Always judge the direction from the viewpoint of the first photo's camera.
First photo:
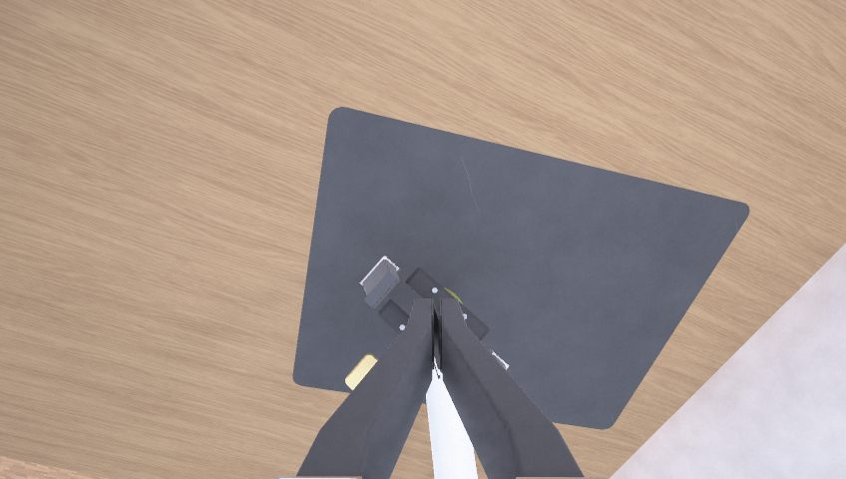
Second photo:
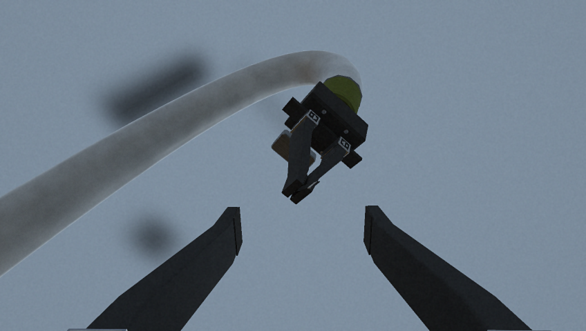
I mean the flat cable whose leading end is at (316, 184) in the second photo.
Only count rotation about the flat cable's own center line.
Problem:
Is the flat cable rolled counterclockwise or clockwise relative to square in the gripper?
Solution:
counterclockwise
